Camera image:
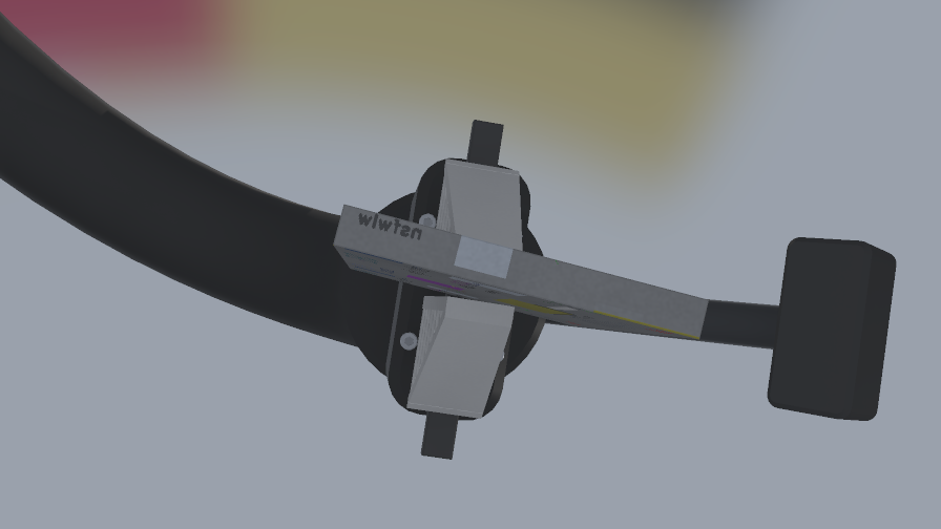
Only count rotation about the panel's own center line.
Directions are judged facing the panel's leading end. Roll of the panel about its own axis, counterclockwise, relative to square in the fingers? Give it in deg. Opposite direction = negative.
-5
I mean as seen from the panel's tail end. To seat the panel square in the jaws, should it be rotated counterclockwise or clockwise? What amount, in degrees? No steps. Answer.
5° clockwise
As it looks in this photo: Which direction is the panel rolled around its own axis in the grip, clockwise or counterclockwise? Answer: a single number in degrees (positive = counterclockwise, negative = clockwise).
-5
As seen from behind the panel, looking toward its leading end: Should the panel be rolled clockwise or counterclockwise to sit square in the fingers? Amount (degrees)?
5° clockwise
